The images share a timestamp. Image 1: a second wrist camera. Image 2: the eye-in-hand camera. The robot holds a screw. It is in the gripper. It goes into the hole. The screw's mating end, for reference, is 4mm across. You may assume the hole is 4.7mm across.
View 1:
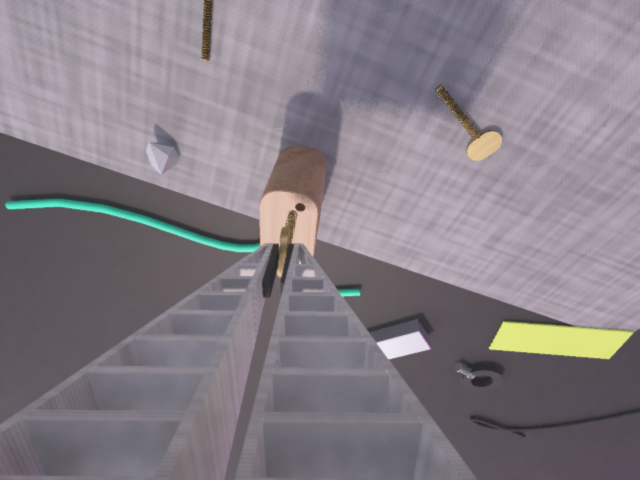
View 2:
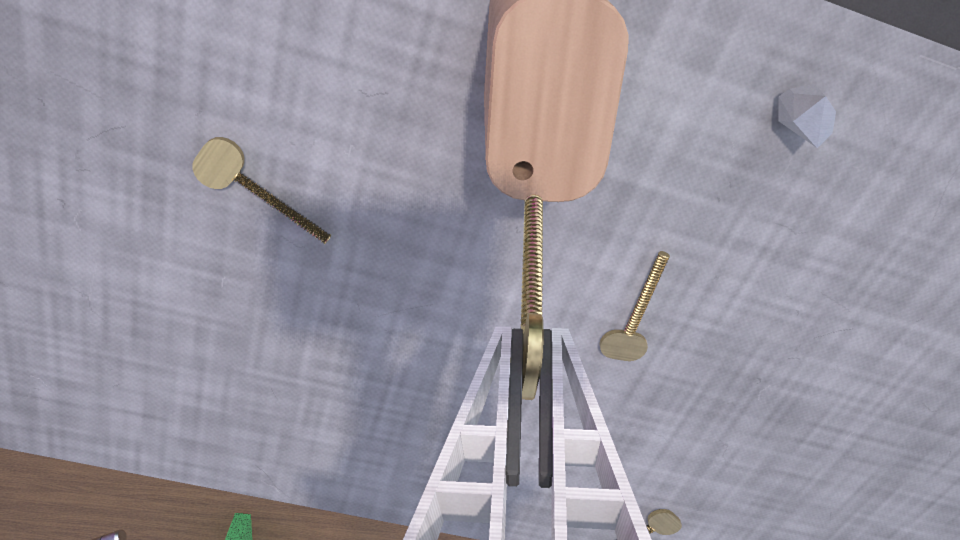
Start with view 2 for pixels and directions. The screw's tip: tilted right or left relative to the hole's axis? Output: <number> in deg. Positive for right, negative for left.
7
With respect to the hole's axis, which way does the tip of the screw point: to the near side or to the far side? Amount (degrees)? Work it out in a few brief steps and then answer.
Tip at (533, 200)
30 mm back along its center line: (531, 314)
If it were straight, that would be at (547, 279)
The difference has a component of 37.4 px to the far side
At about 4.63 px/mm, that's 37.4 / 4.63 = 8.1 mm
Its rear end leans asin(8.1 / 30) = 16° that way, so its tip points to the near side
Final answer: near side, 16°
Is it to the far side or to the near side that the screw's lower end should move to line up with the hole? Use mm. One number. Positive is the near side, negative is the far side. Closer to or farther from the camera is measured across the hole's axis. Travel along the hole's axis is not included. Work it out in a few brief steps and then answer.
View 2: tip at (533, 200), hole at (523, 170)
View 1: tip at (292, 214), hole at (300, 207)
Let g be the gap along the axis, d the offset away from view 2's camera, and s the offset to the right in view 2
s ≈ 1.3 mm
In view 2 it looks 6.5 mm out along the axis: 0.41 g + 0.91 d - 0.01 s = 6.5
In view 1 it looks 3.5 mm out along the axis: 0.57 g - 0.76 d + 0.31 s = 3.5
Solving: g = 9.4 mm, d = 2.9 mm
Final answer: 2.9
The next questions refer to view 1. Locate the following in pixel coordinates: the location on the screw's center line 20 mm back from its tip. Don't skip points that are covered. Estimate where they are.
(288, 231)
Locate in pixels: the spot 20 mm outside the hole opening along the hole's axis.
(293, 235)
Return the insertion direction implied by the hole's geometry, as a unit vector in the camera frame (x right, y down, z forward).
[0.09, -0.63, 0.77]
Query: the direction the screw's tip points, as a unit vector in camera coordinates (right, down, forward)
[0.01, -0.38, 0.92]
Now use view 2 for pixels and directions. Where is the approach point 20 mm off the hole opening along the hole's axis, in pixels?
(529, 212)
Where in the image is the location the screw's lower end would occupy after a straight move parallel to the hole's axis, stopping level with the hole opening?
(530, 181)
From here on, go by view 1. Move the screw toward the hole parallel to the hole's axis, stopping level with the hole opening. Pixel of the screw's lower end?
(296, 202)
